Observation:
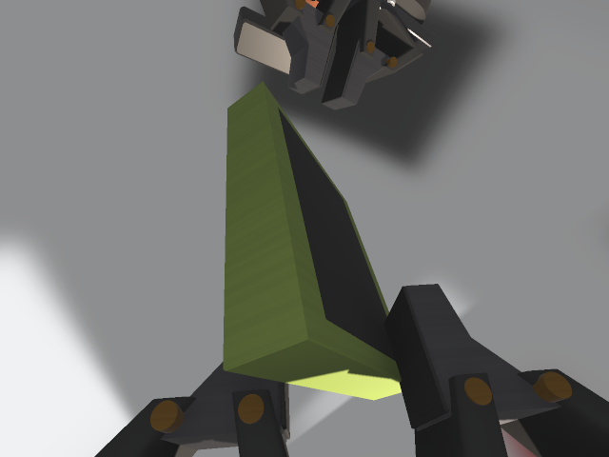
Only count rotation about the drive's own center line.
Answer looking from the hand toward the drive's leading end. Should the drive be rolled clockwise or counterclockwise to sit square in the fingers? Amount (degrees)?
clockwise, 31.0°
